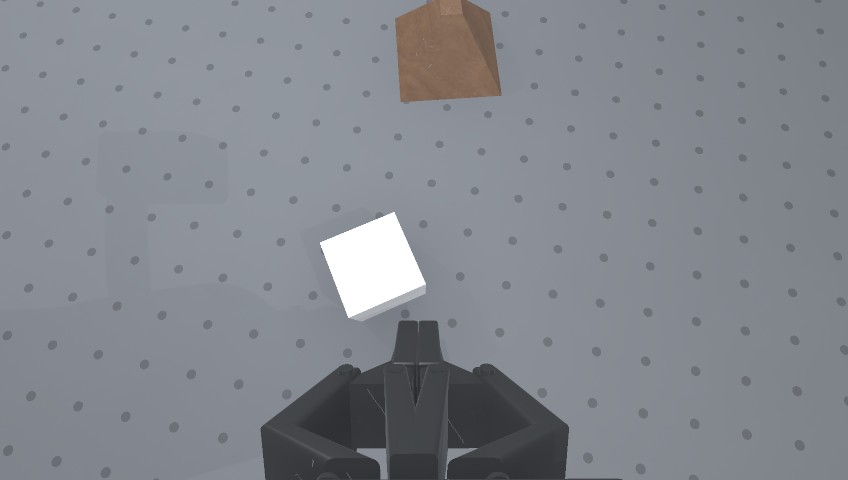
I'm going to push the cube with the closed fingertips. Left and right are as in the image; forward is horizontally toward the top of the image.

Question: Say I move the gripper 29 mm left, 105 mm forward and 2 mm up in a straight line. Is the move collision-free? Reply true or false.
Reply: false
